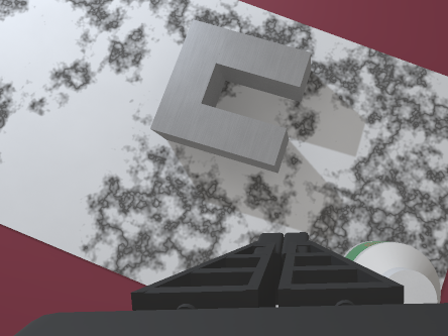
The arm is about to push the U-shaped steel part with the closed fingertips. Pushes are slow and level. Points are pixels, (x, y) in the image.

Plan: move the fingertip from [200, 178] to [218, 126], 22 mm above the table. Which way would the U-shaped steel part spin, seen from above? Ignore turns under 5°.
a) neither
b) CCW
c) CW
a
